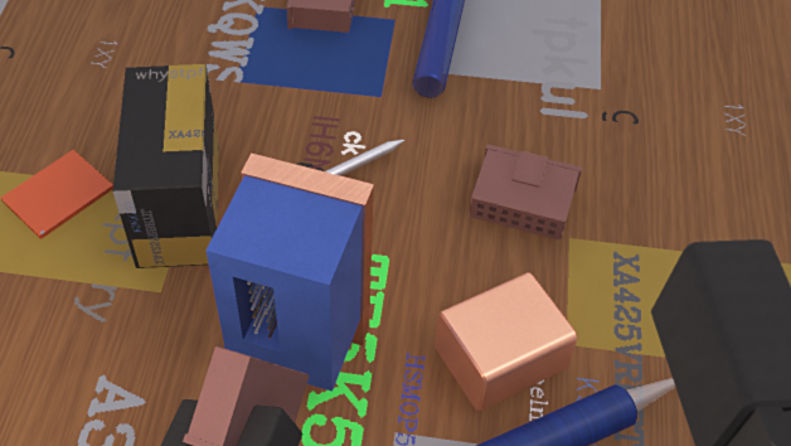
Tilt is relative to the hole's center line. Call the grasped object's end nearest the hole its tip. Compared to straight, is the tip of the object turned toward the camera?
Yes

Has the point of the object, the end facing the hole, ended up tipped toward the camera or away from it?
Toward the camera

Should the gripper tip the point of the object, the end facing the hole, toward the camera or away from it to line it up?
Away from it

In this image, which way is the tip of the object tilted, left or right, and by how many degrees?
Left, 7 degrees

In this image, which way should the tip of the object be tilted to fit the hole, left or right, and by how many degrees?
Right, 7 degrees

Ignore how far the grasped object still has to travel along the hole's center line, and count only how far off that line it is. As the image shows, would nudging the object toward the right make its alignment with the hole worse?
Yes
